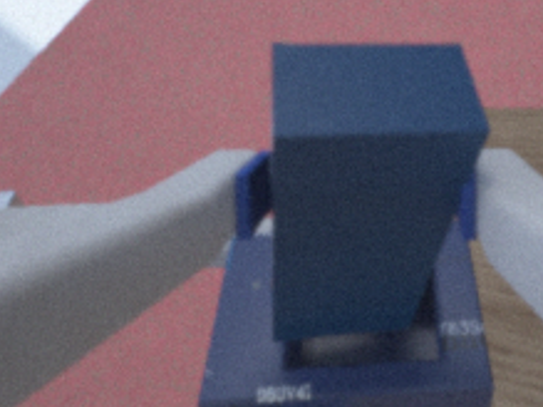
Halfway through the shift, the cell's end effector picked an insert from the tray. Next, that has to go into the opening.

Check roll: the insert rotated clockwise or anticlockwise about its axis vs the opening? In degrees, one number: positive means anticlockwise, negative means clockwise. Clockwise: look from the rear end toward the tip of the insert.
7

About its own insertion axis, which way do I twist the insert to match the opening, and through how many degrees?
Clockwise, through 7 degrees.

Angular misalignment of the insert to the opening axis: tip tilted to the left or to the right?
Left

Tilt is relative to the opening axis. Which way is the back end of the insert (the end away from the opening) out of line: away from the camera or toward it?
Toward it

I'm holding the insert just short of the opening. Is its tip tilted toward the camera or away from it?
Away from the camera.

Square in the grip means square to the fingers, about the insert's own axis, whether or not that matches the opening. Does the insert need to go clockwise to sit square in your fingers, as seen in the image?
Yes

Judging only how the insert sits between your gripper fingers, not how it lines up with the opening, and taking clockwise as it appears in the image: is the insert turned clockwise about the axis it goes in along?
No

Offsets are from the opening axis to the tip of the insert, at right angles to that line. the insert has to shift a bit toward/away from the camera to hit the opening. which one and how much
toward, 3.9 mm

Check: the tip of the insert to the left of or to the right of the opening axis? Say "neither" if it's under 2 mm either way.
Left

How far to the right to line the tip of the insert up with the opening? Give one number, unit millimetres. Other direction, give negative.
5.6
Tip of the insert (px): (338, 295)
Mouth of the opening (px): (364, 313)
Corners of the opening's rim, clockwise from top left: (294, 275), (433, 267), (443, 356), (286, 366)
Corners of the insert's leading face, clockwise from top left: (271, 264), (396, 255), (408, 328), (272, 342)
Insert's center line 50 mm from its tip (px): (359, 180)
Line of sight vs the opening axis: 29°
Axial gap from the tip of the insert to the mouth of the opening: 4.1 mm
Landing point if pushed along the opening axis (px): (340, 304)
